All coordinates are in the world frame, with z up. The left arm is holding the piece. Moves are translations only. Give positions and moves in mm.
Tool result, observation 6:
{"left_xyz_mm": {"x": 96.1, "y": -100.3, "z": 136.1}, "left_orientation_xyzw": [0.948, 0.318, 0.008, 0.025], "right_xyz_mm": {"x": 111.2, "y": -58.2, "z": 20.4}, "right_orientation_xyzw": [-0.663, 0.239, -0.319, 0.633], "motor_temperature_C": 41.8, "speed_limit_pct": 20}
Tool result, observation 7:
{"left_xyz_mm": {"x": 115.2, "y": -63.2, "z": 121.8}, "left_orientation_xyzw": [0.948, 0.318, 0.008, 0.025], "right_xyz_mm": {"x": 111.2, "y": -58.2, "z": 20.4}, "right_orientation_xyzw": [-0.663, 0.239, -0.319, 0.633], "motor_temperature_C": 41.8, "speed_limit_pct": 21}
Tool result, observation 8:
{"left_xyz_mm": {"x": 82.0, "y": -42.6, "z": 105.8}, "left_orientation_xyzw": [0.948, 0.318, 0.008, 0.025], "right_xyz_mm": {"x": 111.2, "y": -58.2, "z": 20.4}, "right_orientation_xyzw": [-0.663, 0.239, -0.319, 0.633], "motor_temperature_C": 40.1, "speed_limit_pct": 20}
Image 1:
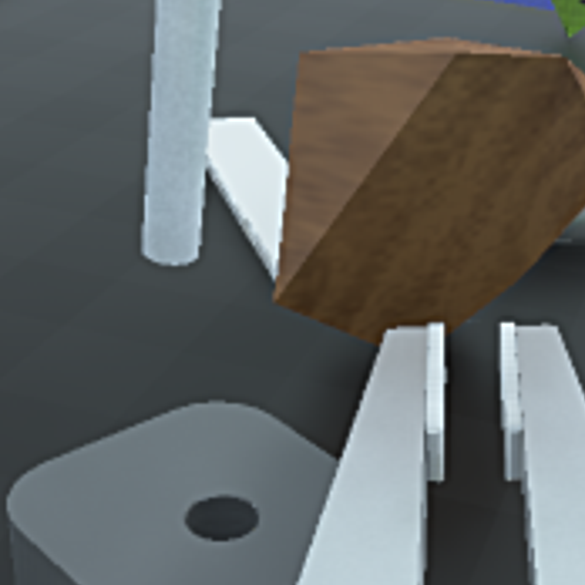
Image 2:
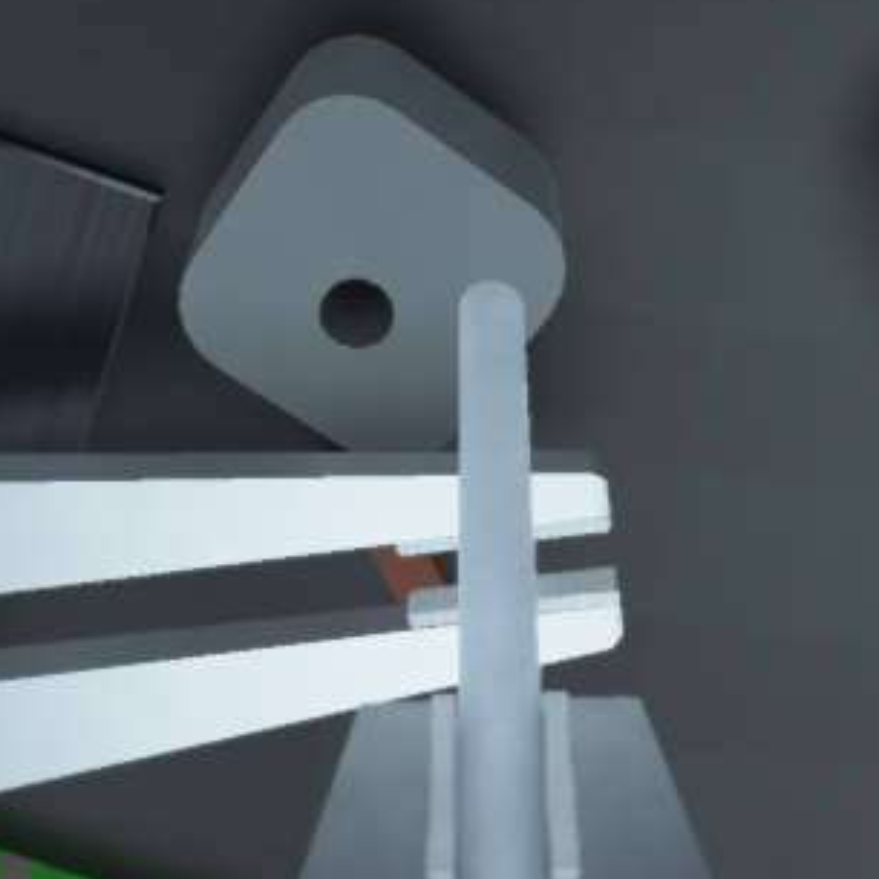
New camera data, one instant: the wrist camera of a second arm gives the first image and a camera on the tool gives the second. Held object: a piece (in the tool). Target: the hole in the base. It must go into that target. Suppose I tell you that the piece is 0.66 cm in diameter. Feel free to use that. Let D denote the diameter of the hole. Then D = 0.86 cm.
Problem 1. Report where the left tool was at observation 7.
{"x": 115.2, "y": -63.2, "z": 121.8}
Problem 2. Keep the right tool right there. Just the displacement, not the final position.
{"x": 0.0, "y": 0.0, "z": 0.0}
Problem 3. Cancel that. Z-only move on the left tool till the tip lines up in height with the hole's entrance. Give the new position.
{"x": 82.0, "y": -42.6, "z": 79.9}
